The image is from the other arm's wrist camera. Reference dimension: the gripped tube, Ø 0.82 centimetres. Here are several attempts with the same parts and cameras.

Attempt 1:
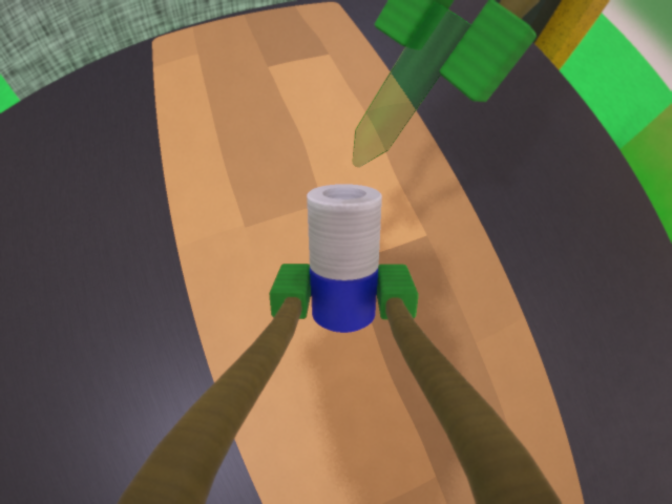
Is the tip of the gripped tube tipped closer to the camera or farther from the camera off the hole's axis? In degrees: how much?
farther, 24°
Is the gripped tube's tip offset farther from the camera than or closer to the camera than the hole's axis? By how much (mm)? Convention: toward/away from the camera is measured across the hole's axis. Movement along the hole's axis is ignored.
closer, 2 mm

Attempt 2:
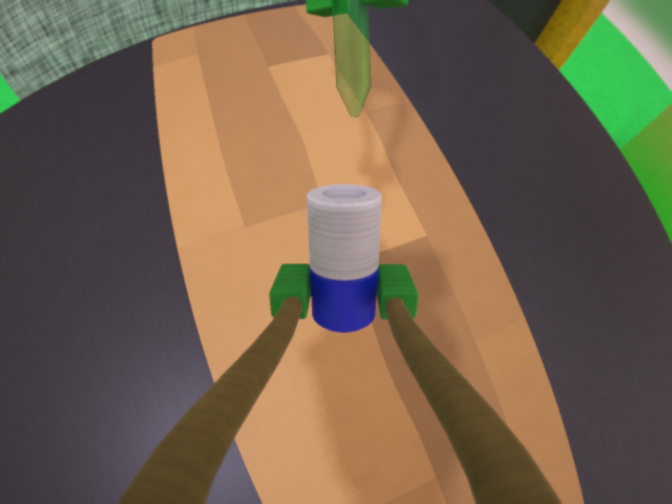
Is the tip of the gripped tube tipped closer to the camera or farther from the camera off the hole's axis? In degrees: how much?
closer, 2°
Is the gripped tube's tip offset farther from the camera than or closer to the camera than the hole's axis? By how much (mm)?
farther, 6 mm

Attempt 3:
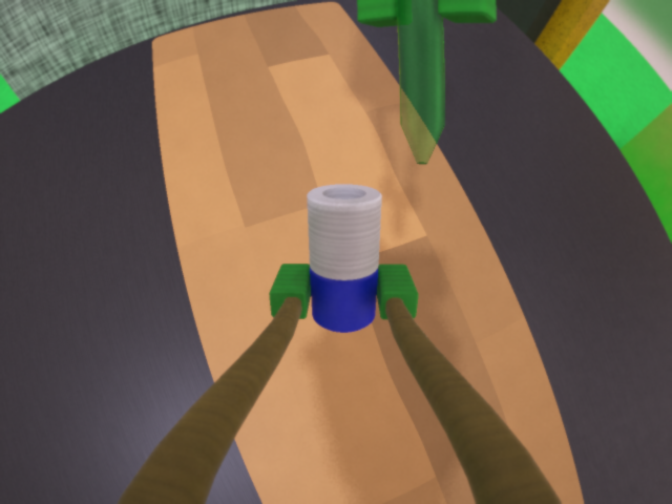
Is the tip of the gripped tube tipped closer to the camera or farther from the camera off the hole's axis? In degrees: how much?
0°
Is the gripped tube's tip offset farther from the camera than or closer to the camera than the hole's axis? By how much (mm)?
closer, 12 mm

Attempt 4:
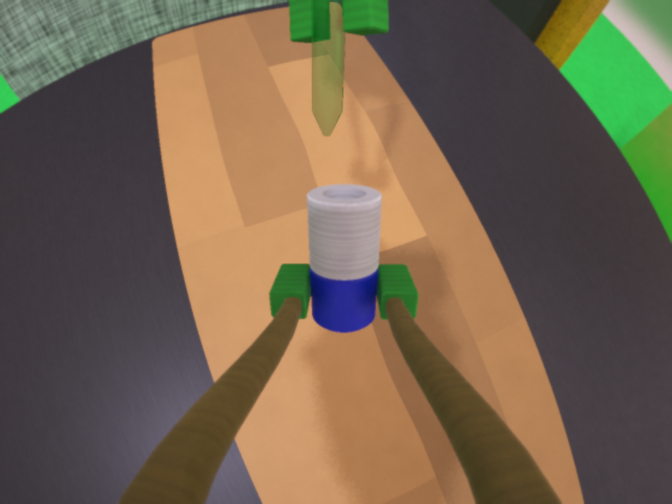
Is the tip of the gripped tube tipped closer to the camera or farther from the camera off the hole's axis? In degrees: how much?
farther, 16°
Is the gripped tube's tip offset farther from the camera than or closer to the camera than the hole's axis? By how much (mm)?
farther, 20 mm

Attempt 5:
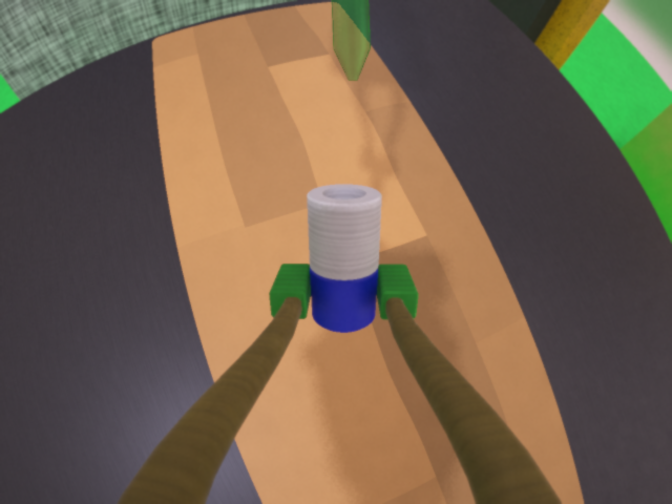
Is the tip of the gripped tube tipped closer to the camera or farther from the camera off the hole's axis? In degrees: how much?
closer, 2°
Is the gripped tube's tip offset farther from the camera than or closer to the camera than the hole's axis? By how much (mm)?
farther, 2 mm

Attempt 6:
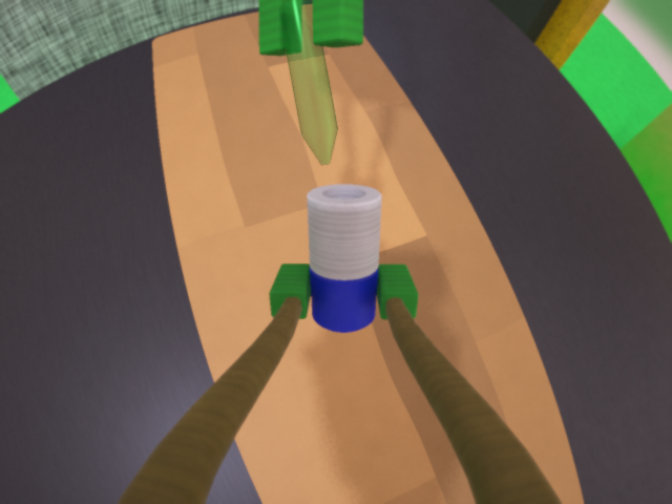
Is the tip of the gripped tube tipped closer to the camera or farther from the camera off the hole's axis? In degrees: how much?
closer, 8°
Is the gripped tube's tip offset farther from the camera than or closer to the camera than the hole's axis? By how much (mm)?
closer, 1 mm

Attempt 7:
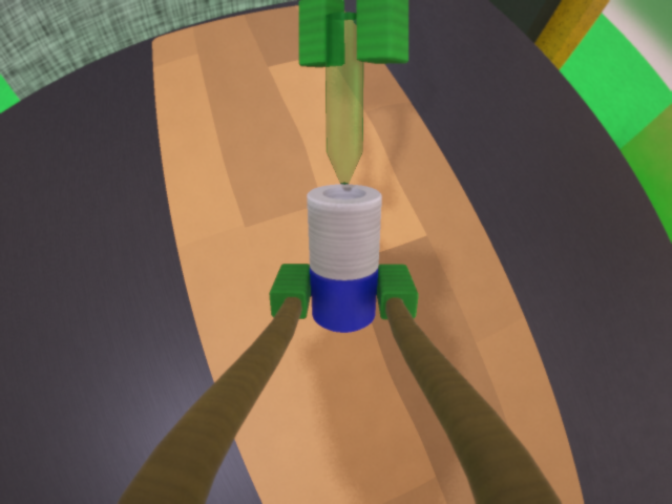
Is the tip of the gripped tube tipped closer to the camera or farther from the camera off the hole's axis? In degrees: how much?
0°
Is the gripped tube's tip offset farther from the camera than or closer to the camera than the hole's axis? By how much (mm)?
0 mm

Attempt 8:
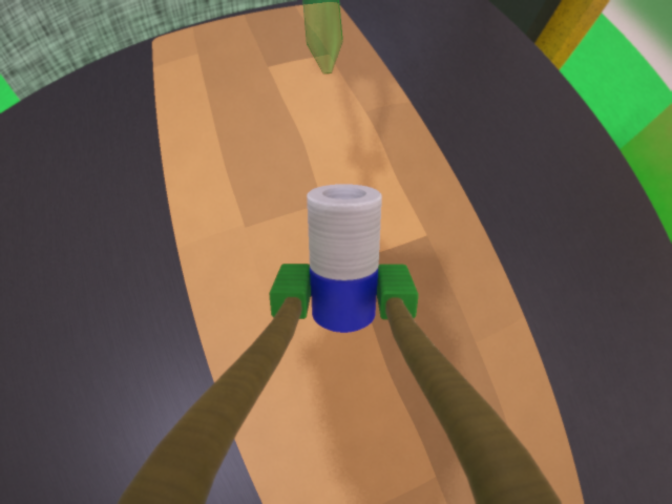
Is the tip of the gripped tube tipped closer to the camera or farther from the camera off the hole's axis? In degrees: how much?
closer, 5°
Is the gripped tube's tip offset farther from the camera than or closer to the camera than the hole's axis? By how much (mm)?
farther, 3 mm
